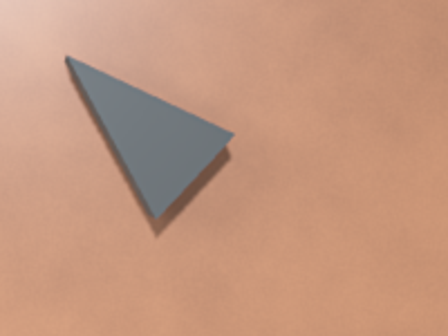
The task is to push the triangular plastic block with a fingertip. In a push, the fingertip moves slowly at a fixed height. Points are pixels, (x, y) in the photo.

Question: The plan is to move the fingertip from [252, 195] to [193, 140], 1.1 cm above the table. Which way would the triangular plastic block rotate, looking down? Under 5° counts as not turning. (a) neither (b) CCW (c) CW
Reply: b
